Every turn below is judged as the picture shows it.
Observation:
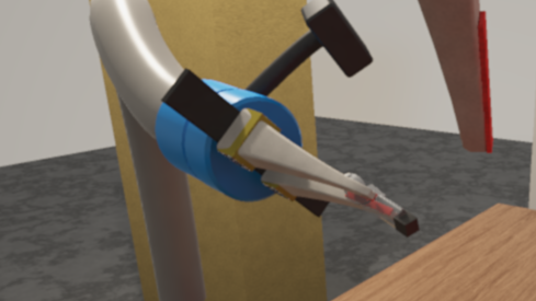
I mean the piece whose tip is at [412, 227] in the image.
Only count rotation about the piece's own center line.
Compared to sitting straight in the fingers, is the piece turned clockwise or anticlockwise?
clockwise

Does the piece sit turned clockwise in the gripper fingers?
yes
